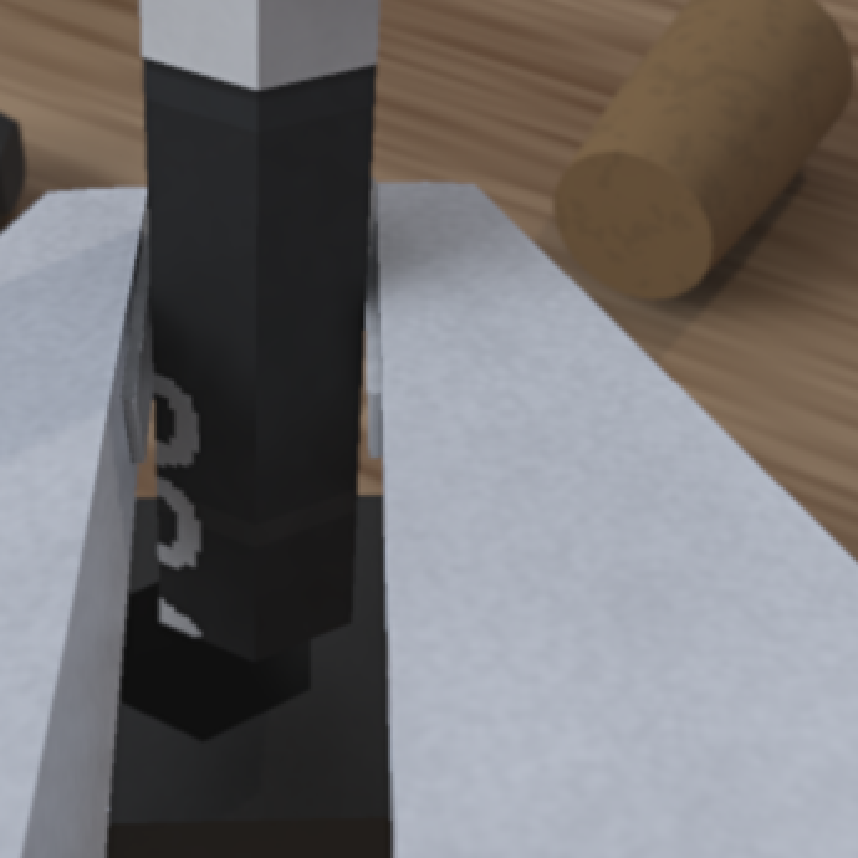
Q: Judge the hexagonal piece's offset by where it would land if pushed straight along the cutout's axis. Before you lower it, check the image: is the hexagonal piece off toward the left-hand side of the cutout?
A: No
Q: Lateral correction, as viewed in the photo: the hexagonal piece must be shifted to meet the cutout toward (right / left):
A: Left
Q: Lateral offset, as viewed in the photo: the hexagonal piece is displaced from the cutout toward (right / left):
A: Right
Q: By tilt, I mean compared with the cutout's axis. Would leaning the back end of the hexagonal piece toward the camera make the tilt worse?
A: No
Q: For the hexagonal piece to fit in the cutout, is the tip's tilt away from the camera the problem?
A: No
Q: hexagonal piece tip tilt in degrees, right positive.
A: -2.9
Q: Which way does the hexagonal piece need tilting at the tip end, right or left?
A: Right
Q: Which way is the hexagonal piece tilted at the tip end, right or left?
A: Left
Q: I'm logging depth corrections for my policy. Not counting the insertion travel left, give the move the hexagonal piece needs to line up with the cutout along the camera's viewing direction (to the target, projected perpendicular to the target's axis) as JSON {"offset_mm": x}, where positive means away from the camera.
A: {"offset_mm": 3.1}
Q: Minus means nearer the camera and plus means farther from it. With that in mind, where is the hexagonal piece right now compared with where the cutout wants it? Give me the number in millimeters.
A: -3.1 mm
